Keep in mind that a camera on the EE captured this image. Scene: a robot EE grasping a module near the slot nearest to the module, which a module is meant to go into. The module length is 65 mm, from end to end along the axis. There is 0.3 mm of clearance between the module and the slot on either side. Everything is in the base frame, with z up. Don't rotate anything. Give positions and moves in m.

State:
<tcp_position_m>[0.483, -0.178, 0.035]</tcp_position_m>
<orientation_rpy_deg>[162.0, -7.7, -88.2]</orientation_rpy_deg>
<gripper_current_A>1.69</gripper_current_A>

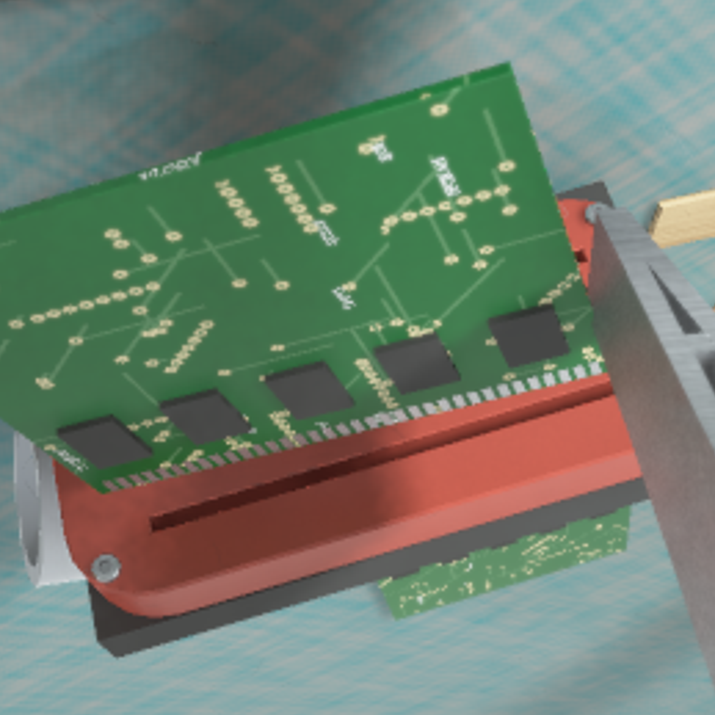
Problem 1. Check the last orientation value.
[162.0, -7.7, -88.2]
